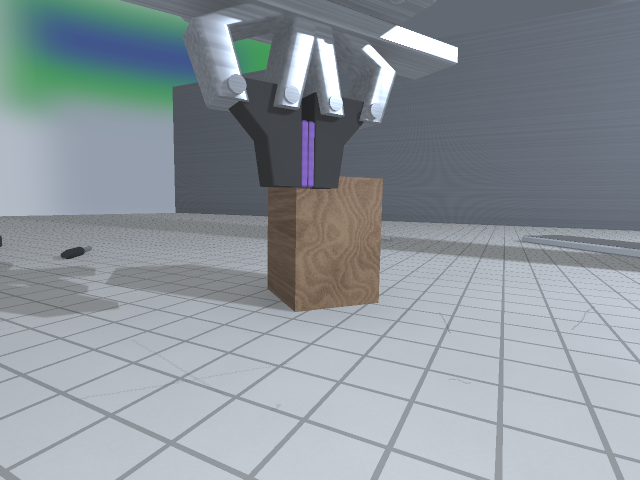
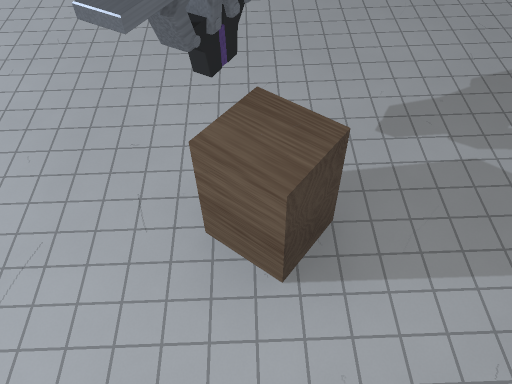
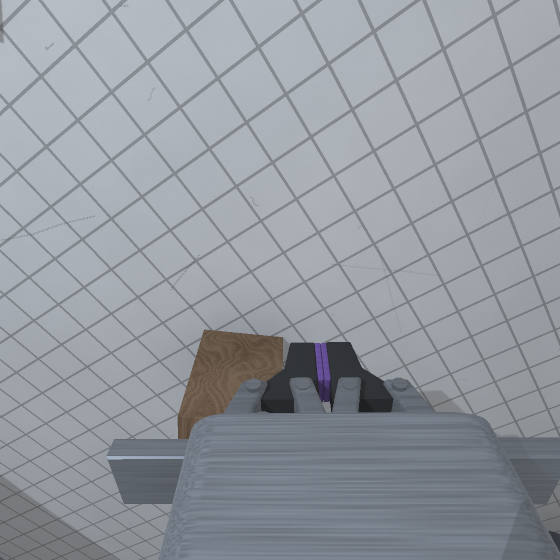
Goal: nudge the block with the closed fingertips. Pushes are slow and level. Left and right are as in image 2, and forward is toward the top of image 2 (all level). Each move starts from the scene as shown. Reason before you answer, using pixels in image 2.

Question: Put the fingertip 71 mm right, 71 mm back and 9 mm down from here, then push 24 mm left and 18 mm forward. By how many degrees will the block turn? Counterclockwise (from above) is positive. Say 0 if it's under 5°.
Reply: Center of mass: (269, 185)
Path: (399, 190) to (329, 156)
Looking along the push, its line passes 18 mm right of the center of mass.
Pushing on the right turns it counterclockwise.
Answer: 10

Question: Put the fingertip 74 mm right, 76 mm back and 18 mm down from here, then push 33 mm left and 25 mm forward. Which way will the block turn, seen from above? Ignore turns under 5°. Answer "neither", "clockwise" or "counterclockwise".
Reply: Center of mass: (269, 185)
Path: (406, 216) to (312, 168)
Looking along the push, its line passes 15 mm right of the center of mass.
Pushing on the right turns it counterclockwise.
Answer: counterclockwise
